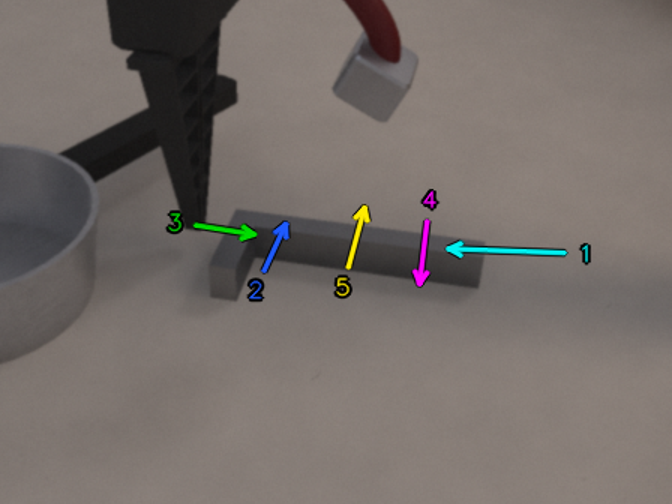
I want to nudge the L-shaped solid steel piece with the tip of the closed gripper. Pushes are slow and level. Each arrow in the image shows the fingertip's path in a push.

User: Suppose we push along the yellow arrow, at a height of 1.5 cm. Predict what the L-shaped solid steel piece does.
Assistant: It slides, and turns counterclockwise by about 30° (seen from above).
